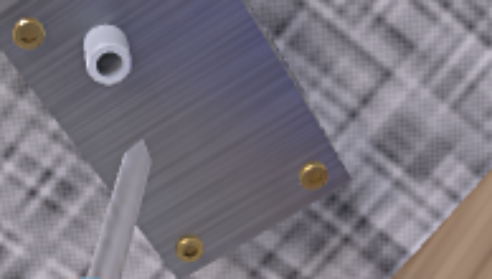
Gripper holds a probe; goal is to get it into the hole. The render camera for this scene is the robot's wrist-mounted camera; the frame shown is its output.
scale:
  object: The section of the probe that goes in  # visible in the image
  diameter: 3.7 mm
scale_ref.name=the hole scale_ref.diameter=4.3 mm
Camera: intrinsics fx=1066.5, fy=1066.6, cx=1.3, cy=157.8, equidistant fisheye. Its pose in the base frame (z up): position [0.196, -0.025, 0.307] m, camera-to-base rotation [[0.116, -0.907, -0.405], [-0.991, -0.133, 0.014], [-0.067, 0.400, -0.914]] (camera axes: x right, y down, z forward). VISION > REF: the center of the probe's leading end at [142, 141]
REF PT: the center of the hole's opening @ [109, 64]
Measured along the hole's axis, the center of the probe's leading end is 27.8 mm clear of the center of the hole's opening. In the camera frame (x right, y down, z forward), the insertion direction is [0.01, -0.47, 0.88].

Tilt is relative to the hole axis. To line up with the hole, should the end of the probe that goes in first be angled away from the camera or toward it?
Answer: toward
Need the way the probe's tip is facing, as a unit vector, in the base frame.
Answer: [0.09, -0.16, -0.98]
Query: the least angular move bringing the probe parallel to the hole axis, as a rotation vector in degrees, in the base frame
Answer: [13, 1, 1]
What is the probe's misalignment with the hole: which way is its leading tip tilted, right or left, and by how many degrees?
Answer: Right, 12.5 degrees
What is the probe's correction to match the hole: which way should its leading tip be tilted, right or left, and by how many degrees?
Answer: Left, 12.5 degrees
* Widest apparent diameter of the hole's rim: 27 px
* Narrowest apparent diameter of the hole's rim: 25 px
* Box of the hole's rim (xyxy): [95, 52, 123, 77]
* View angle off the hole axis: 23.7 degrees
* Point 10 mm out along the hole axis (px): [115, 91]
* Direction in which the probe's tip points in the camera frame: [0.23, -0.45, 0.86]
